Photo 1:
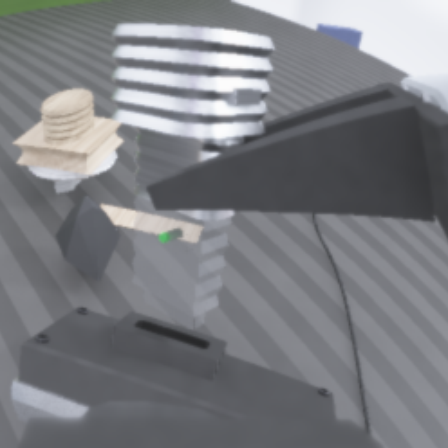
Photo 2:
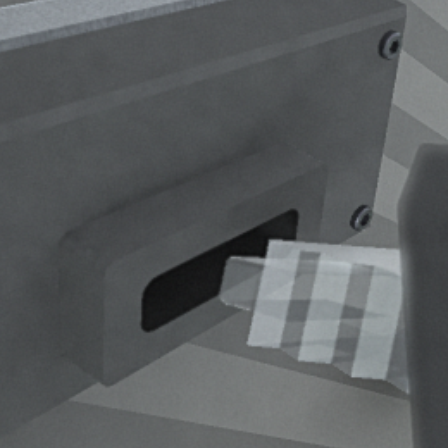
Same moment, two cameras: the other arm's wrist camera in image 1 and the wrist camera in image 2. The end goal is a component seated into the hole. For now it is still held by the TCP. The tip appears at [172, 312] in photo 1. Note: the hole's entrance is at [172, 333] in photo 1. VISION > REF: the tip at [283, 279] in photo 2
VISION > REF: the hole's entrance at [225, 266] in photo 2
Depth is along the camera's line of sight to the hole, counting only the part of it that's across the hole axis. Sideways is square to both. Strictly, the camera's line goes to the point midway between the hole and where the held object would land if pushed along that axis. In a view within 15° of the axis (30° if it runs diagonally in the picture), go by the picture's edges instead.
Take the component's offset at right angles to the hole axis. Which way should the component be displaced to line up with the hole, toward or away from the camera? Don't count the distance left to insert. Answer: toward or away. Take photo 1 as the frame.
away
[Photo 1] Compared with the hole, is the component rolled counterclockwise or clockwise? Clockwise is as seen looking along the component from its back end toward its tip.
Clockwise
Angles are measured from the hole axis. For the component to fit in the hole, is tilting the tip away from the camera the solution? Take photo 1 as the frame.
No
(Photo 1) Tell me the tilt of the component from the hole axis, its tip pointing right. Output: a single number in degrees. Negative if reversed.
6
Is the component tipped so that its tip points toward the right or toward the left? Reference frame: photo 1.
Its tip points toward the right.
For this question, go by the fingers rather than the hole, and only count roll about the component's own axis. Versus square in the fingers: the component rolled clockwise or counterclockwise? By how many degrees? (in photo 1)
Clockwise, 27°
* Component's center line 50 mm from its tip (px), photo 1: [184, 178]
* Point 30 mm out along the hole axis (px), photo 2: [392, 370]
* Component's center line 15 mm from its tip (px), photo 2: [372, 303]
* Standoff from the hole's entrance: 8.9 mm
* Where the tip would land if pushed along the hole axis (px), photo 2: [236, 250]
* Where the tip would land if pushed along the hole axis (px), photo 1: [166, 334]
